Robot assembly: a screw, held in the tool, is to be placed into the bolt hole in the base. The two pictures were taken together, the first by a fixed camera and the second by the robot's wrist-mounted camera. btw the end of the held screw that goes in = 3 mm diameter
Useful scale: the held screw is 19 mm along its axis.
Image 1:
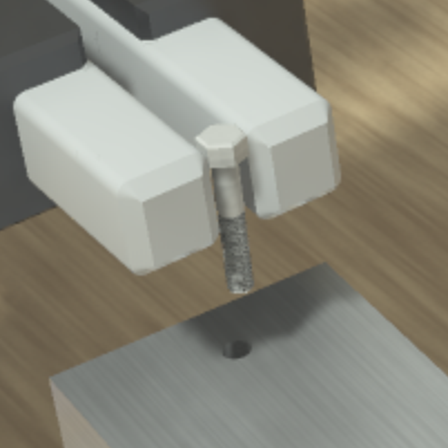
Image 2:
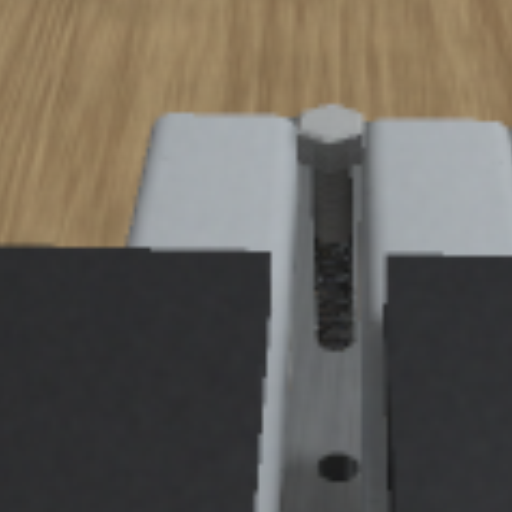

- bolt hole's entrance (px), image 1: (236, 349)
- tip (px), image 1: (240, 286)
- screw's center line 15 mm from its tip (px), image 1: (225, 169)
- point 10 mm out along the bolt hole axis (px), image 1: (224, 277)
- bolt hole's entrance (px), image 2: (338, 467)
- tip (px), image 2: (335, 340)
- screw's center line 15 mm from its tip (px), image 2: (331, 173)
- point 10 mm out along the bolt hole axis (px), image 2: (341, 363)
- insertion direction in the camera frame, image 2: [-0.03, 0.89, 0.46]
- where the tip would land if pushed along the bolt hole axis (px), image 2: (332, 444)
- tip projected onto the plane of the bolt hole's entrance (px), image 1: (252, 359)
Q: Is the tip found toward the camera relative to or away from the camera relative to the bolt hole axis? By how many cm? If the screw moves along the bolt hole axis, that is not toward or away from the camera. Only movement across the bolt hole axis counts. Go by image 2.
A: away, 0.27 cm
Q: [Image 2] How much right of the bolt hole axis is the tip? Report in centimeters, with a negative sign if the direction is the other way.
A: -0.05
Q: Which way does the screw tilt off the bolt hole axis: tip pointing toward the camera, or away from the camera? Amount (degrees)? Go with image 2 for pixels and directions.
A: away, 1°
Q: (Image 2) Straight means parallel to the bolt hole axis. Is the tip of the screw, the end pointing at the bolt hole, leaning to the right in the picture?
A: Yes
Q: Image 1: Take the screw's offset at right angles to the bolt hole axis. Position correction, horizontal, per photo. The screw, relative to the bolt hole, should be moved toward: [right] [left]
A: Left
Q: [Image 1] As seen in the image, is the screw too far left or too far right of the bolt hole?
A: Too far right
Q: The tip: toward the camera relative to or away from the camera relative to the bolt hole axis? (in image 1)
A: toward
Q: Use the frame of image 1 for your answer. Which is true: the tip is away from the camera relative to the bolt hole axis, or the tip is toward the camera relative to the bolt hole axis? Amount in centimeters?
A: toward, 0.23 cm
